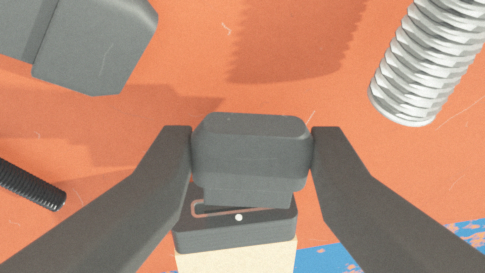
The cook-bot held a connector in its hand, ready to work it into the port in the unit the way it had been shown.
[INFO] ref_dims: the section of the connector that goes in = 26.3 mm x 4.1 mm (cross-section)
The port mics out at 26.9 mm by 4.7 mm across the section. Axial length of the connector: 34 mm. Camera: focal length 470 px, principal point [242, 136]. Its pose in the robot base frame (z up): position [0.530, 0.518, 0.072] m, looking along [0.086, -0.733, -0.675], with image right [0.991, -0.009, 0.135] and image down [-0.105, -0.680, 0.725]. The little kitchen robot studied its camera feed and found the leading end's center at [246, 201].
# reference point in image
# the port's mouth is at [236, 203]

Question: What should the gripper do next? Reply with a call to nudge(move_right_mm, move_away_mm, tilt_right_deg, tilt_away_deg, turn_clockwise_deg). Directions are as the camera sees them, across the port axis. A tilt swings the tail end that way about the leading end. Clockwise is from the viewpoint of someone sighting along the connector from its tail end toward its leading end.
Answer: nudge(-3.1, 2.3, -4, 0, -9)
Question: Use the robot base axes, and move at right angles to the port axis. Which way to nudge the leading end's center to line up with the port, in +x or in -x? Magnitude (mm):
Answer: -x, 2.8 mm
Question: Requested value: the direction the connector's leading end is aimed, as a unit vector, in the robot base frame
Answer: [-0.06, -1.00, 0.00]
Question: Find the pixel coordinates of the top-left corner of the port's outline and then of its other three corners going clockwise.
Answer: [193, 202], [277, 193], [279, 205], [194, 215]
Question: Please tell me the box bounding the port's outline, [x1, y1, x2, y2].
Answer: [193, 193, 279, 215]
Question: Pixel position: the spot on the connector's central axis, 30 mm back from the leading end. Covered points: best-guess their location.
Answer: [253, 134]
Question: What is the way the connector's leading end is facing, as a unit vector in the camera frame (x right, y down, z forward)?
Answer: [-0.05, 0.68, 0.73]
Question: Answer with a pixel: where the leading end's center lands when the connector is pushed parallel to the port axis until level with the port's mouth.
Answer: [246, 209]
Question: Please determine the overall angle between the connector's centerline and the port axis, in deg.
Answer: 3.7°
